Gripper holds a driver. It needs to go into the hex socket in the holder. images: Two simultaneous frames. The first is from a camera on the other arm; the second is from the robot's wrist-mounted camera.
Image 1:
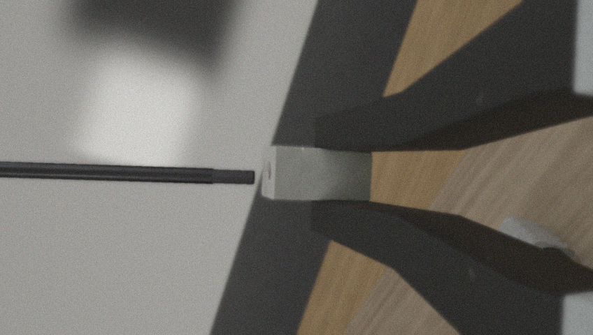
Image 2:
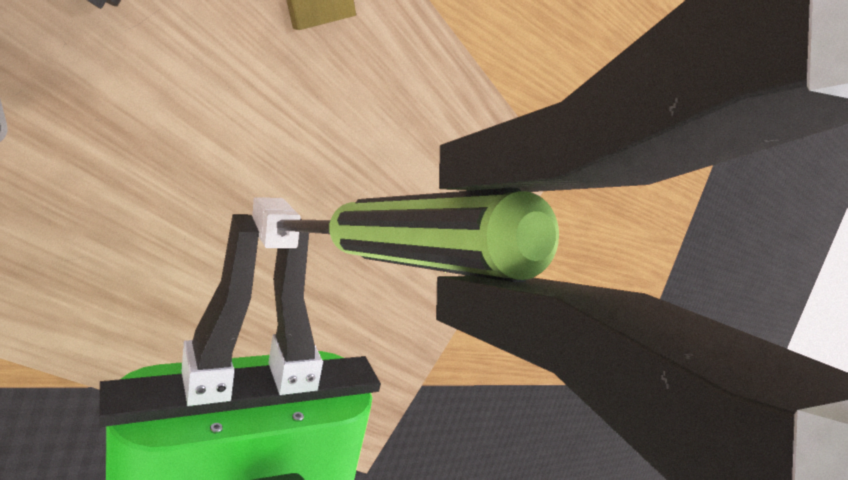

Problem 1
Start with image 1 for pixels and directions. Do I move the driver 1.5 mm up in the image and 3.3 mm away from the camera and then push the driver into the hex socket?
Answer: No. That move goes the wrong way. Swing the driver's tail end 17 degrees towards the camera, pivoting on its tip. Move the driver 1.5 mm up in the image and 3.3 mm towards the camera. Then push it straight in.
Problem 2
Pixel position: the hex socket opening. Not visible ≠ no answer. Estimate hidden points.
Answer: (268, 171)
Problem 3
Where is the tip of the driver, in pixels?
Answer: (254, 177)
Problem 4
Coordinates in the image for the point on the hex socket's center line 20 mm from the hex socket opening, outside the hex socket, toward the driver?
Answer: (180, 168)
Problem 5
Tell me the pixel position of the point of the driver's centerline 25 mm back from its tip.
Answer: (150, 174)
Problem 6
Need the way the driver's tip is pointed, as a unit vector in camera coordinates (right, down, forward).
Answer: [1.00, 0.03, 0.01]
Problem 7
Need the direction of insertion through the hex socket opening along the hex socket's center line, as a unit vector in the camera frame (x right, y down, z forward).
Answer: [0.95, 0.05, 0.30]
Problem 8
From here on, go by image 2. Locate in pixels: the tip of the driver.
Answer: (281, 225)
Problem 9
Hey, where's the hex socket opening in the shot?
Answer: (282, 231)
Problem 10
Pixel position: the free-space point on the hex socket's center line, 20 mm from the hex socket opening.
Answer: (297, 249)
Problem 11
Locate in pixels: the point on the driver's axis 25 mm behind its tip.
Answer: (300, 225)
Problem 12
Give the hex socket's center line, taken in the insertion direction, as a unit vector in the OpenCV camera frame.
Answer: [-0.45, -0.32, 0.84]
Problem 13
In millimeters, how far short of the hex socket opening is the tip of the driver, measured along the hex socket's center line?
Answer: 2.6 mm
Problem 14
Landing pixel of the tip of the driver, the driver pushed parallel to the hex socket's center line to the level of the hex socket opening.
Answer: (279, 222)
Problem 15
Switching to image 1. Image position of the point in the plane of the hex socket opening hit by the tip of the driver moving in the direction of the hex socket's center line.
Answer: (265, 177)
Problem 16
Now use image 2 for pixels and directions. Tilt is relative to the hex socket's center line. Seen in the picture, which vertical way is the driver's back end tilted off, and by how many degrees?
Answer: Up, 17°
